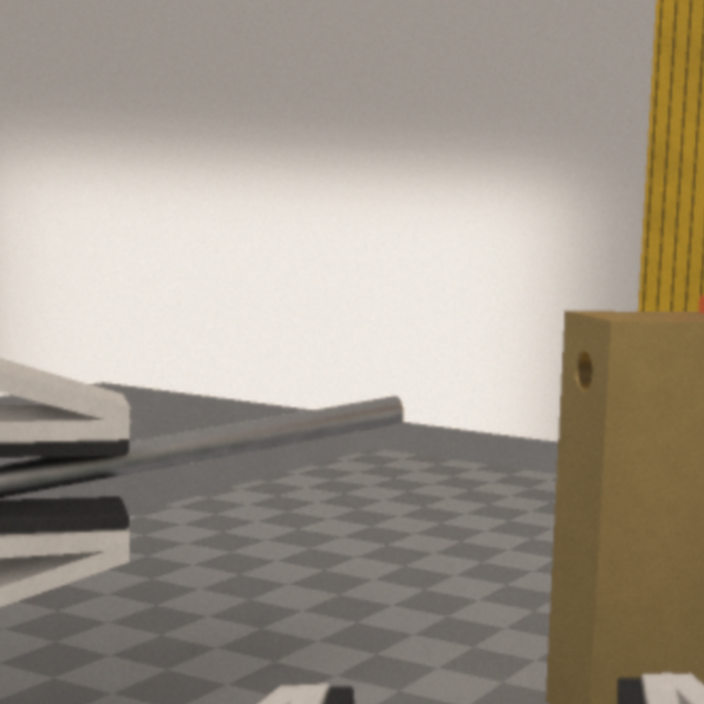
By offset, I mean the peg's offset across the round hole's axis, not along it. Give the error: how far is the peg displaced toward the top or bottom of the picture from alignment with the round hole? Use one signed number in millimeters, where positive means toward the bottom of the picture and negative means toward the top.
+5.4 mm
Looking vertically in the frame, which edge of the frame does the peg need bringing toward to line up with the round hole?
The top edge
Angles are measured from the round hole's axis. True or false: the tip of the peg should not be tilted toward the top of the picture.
True
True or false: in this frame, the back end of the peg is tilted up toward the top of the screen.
False
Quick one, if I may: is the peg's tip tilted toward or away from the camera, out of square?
Away
